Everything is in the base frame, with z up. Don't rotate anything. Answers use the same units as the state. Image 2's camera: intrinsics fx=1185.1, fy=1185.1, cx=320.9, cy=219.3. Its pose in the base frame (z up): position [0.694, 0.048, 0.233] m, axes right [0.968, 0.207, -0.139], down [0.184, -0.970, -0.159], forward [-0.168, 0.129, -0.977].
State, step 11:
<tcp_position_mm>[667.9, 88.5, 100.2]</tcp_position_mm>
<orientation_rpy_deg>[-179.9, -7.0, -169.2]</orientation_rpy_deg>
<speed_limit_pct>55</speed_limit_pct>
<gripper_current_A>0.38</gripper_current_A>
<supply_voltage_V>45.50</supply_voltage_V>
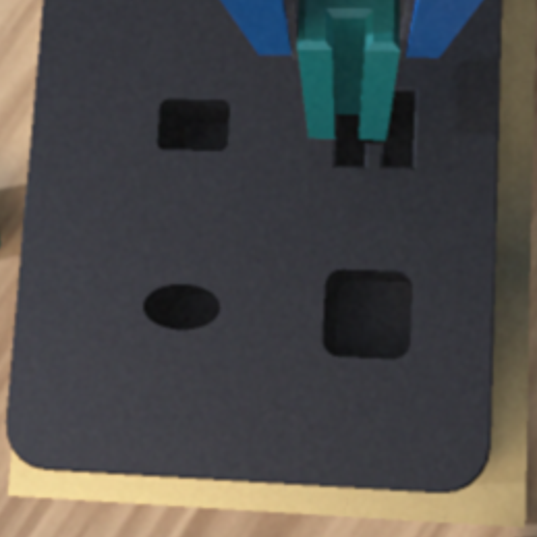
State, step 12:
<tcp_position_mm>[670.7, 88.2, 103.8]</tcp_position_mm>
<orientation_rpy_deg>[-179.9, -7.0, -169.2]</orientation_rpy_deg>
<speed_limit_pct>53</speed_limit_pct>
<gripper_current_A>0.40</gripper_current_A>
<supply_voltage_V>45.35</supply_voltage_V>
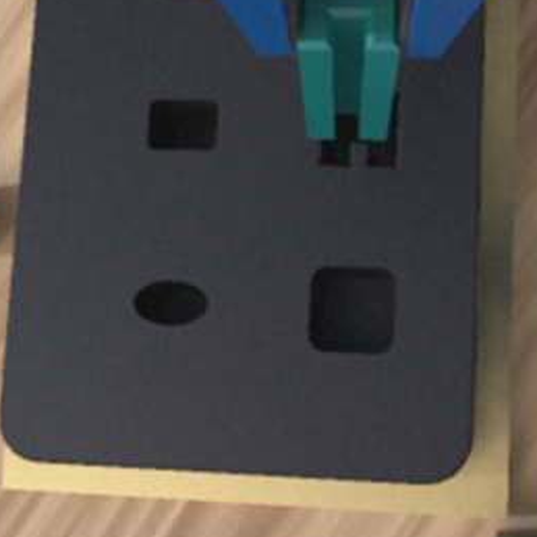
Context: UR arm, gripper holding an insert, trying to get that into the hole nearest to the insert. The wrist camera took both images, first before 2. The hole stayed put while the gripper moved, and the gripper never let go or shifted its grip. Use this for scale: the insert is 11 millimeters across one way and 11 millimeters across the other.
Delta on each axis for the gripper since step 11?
[2.8, -0.3, 3.6]
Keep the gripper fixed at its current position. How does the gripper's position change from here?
[0.0, 0.0, 0.0]
